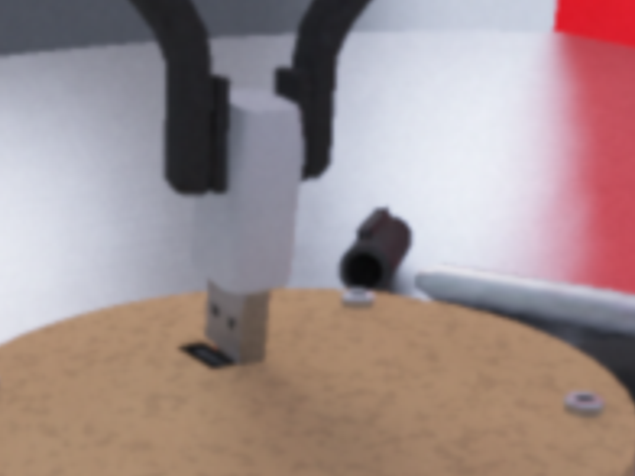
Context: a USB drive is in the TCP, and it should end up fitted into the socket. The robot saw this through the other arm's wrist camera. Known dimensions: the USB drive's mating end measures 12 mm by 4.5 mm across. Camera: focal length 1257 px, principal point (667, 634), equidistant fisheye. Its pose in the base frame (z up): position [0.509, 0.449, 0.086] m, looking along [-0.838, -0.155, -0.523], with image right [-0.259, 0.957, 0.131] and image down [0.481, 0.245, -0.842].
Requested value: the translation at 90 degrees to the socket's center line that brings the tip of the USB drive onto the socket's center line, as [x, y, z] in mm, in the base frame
[2.3, -3.4, 0.0]
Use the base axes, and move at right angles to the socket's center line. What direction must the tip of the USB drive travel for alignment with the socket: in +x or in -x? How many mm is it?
2.3 mm +x
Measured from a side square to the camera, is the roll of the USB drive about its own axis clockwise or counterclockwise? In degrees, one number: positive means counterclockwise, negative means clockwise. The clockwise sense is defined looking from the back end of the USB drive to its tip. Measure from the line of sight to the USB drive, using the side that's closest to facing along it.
28.8
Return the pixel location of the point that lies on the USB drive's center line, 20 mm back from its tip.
(243, 223)
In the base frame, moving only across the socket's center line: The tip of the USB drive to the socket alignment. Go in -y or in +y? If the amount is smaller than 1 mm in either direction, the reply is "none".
-y
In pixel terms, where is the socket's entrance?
(207, 355)
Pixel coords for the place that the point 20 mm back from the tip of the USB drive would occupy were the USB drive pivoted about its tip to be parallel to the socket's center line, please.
(234, 221)
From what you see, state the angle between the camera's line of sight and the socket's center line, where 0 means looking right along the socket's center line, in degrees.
70.1
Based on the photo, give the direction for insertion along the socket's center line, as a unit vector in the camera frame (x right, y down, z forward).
[-0.13, 0.84, 0.52]
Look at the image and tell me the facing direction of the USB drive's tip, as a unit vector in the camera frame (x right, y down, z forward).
[-0.21, 0.80, 0.56]
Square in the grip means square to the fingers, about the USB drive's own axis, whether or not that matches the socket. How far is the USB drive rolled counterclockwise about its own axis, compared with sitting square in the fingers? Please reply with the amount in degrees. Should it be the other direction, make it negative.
-2.4
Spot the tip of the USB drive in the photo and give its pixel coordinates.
(234, 349)
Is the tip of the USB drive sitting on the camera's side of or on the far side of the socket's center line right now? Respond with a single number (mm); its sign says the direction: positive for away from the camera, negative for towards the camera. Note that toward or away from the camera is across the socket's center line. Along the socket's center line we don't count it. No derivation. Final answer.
0.0
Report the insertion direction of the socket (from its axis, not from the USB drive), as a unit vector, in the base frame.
[0.00, 0.00, -1.00]
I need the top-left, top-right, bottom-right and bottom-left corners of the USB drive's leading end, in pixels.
(203, 337), (229, 332), (265, 362), (239, 367)
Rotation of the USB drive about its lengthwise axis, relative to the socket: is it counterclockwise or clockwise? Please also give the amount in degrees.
2.0° clockwise
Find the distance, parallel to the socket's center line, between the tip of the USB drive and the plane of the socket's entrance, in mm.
0.7 mm
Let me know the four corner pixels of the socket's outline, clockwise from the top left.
(174, 347), (202, 340), (242, 363), (212, 370)
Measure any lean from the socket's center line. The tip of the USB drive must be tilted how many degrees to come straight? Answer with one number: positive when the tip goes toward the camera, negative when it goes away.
+4.4°
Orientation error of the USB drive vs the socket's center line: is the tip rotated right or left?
Left
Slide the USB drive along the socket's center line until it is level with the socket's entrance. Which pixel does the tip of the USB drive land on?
(234, 354)
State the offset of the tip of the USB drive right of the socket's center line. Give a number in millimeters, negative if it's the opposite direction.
4.1
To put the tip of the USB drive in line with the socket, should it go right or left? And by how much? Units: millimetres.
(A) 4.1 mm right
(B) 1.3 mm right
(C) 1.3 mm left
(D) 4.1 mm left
D
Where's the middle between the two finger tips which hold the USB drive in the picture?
(249, 184)
